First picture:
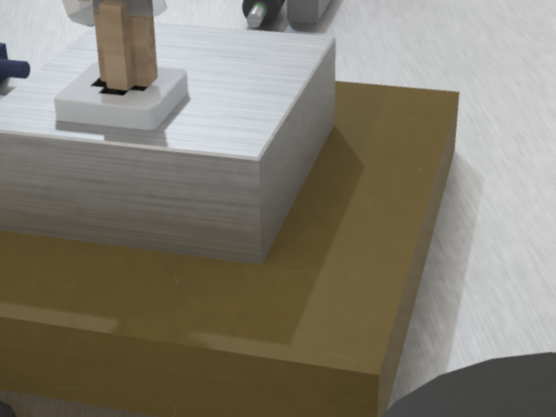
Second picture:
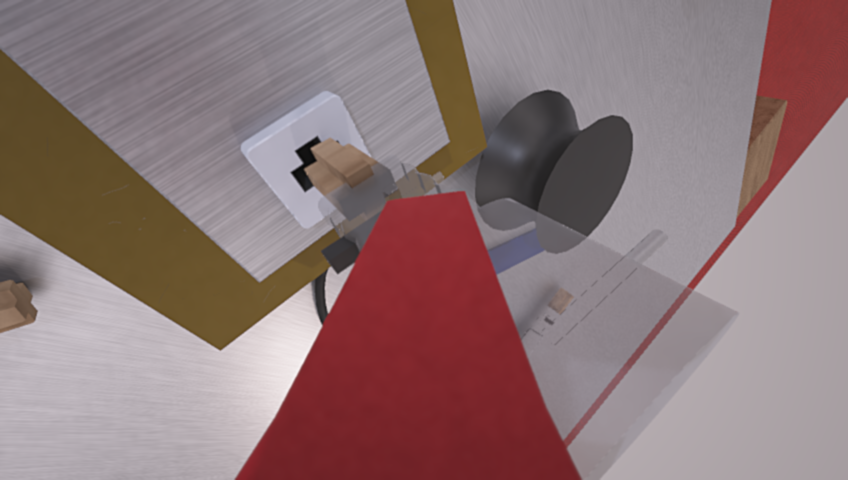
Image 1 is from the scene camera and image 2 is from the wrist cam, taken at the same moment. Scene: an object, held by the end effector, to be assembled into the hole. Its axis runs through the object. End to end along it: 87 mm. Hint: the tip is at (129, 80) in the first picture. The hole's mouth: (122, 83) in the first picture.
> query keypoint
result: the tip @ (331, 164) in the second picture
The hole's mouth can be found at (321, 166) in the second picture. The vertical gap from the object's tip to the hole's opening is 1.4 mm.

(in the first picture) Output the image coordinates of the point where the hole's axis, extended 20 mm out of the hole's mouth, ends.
(115, 11)
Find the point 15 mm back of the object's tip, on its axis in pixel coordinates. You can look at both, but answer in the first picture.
(124, 25)
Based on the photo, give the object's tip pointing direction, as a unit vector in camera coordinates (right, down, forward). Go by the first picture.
[0.01, 0.87, 0.49]
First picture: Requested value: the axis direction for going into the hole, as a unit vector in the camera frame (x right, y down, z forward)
[0.01, 0.87, 0.49]
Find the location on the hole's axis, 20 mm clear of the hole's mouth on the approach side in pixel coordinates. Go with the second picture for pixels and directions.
(352, 193)
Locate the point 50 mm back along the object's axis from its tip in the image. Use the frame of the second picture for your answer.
(440, 252)
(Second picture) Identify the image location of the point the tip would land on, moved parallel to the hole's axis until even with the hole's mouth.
(329, 163)
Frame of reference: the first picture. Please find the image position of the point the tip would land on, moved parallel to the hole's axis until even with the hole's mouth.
(129, 85)
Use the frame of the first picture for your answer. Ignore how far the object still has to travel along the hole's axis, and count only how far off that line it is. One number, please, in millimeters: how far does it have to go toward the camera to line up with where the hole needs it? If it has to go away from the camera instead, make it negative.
-1 mm
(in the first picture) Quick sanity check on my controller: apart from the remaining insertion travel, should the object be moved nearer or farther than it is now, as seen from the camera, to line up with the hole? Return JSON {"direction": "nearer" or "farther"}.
{"direction": "farther"}
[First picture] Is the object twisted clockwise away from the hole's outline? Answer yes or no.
Yes
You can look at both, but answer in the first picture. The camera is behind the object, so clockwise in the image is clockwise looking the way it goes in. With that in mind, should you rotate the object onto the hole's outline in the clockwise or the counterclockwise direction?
Rotate it in the counterclockwise direction.
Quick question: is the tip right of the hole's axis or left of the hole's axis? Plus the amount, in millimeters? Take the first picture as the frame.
right, 2 mm
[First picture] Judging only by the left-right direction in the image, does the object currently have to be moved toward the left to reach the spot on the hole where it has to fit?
Yes
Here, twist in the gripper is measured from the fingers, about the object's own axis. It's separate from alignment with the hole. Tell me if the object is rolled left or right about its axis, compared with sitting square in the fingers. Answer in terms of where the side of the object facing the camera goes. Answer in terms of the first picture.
right
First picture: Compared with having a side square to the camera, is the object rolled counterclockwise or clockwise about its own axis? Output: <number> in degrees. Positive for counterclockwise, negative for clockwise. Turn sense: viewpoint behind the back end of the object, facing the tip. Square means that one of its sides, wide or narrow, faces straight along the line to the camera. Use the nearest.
-28
